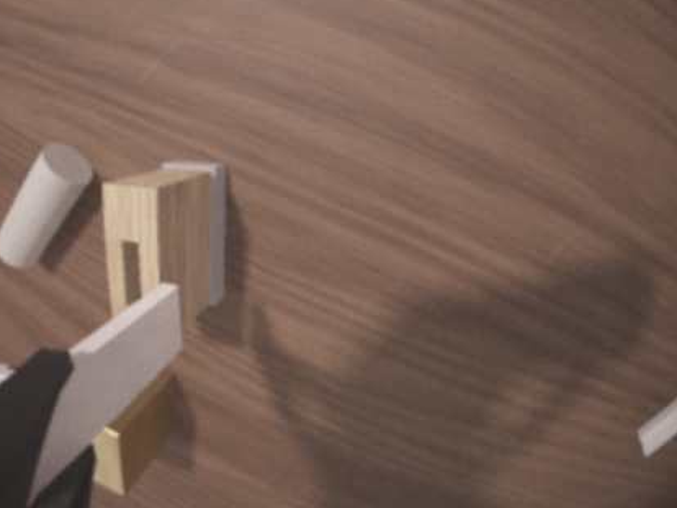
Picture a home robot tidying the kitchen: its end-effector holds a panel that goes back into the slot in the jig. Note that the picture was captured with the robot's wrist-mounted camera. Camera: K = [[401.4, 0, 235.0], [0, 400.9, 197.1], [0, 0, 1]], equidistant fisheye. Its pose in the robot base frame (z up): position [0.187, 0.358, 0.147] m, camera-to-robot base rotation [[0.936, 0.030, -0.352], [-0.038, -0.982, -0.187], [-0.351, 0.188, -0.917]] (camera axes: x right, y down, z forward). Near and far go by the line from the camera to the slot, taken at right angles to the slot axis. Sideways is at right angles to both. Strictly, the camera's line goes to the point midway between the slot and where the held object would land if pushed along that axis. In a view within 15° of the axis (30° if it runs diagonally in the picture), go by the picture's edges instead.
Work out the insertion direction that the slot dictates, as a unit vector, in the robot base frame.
[0.00, 0.00, -1.00]

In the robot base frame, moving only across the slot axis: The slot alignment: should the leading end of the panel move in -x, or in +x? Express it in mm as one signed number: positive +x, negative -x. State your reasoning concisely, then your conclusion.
Move down in the image ≈ -17.6 mm, along [0.62, -0.79, 0.00]
Move away from the camera ≈ 3.9 mm, along [-0.79, -0.62, 0.00]
x: -17.6 × 0.62 + 3.9 × -0.79 = -14.0 mm
So: -14.0

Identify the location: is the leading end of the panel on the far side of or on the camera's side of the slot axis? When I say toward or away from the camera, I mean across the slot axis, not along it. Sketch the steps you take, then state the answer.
Tip at [172, 316], slot at [131, 277]
Gap along the axis ≈ 0.1 mm
Pushed straight in, it lands at [173, 316]
Its miss has a component of 9.3 px towards the camera
Scale that way ≈ 2.38 px/mm
Offset = 9.3 / 2.38 = 3.9 mm
So: camera's side

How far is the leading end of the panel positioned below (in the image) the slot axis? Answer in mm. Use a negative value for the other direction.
+17.6

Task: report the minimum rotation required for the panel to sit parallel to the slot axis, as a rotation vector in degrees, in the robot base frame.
[0, 0, 0]

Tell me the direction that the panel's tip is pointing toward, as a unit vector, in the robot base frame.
[0.00, 0.00, -1.00]
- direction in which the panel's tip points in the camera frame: [0.35, -0.19, 0.92]
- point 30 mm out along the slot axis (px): [67, 316]
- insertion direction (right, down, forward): [0.35, -0.19, 0.92]
